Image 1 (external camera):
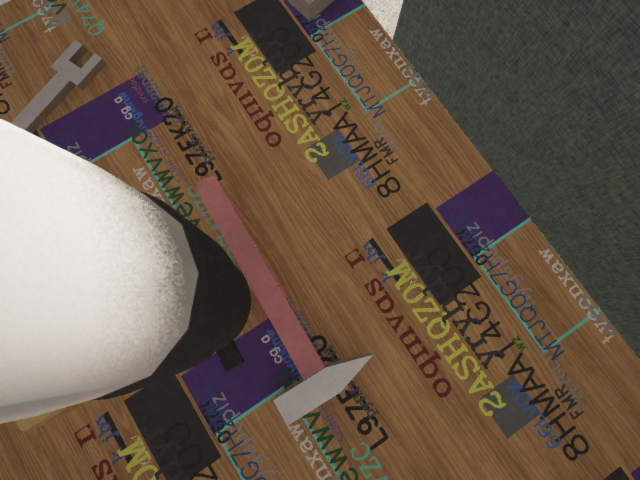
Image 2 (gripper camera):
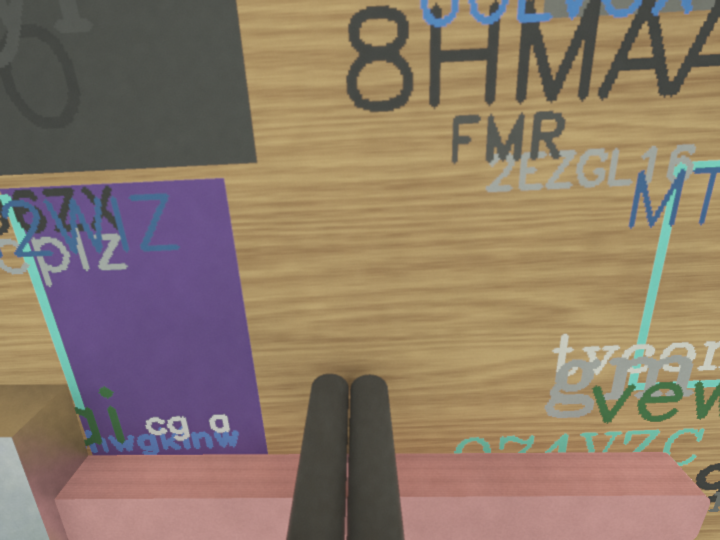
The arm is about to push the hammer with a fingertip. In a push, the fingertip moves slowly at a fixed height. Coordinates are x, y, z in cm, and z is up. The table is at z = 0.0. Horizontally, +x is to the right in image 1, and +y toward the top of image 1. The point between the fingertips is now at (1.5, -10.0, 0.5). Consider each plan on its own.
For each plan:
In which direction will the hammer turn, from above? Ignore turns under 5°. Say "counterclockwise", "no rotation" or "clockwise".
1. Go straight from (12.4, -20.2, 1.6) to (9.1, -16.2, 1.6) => no rotation
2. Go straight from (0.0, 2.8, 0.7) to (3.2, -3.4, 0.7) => no rotation
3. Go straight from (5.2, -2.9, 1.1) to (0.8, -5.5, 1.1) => counterclockwise
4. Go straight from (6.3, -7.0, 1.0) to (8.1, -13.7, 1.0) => counterclockwise
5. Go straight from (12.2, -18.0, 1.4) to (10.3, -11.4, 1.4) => counterclockwise
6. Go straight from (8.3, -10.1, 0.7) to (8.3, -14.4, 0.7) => counterclockwise
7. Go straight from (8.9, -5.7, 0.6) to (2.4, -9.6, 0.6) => counterclockwise
